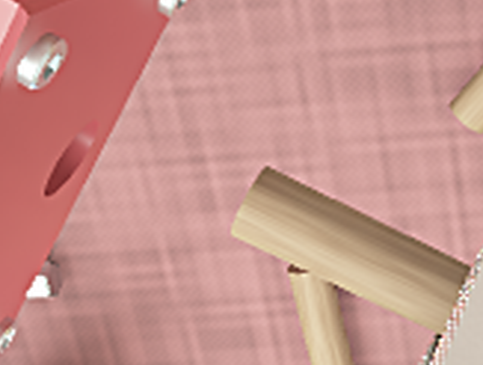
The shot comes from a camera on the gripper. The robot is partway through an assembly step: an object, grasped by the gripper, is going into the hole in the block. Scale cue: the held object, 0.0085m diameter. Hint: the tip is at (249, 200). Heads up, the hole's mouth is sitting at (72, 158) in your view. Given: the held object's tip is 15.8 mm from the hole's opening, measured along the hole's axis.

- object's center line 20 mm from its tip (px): (415, 280)
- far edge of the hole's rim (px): (81, 162)
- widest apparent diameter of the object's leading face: 78 px
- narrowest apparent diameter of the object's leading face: 10 px
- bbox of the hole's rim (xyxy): [44, 119, 98, 197]
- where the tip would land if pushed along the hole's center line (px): (115, 122)

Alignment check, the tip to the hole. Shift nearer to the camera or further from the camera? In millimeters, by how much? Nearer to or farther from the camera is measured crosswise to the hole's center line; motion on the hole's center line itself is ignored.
nearer, 8 mm

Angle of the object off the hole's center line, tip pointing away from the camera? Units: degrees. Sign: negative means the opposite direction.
3

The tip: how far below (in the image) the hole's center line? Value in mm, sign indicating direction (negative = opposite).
-5

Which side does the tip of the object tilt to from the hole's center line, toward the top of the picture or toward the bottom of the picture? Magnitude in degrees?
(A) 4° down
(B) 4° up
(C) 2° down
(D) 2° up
A

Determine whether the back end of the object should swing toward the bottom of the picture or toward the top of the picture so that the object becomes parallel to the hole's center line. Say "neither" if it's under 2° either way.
down
